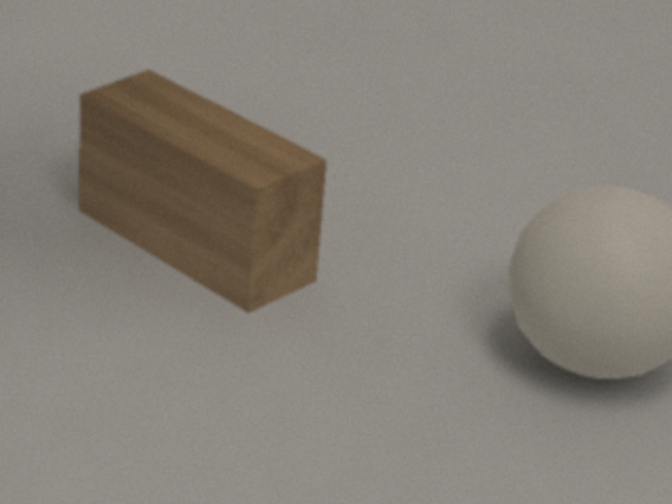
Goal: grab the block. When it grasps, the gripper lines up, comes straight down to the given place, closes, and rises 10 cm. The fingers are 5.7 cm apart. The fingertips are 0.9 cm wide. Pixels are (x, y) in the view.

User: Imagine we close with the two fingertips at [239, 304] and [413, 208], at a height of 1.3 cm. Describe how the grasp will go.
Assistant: The fingers miss it, and close on air.
